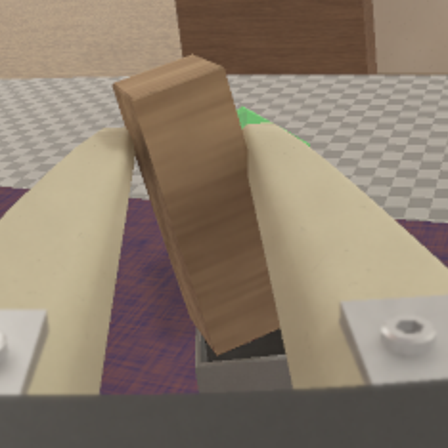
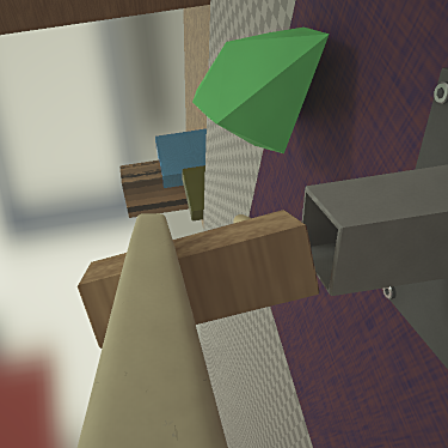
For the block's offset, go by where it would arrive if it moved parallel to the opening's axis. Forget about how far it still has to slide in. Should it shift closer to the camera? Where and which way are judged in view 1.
No
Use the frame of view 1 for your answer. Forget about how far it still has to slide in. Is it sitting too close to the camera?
Yes
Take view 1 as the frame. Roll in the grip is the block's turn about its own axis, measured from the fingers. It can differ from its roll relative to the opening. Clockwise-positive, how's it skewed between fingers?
-17°
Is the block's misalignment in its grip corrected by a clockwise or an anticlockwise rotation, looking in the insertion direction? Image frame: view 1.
Clockwise
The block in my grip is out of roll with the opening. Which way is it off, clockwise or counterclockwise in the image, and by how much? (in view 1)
Counterclockwise, by 20°.
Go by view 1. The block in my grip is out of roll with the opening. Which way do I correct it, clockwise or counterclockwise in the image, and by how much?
Clockwise, by 20°.
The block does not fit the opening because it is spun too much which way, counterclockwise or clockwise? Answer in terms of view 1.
counterclockwise
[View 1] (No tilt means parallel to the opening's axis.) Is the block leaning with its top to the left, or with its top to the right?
Top to the left
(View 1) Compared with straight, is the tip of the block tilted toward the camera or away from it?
The tip is tilted 2° toward the camera.
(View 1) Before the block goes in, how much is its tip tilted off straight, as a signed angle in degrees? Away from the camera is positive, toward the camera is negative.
-2°
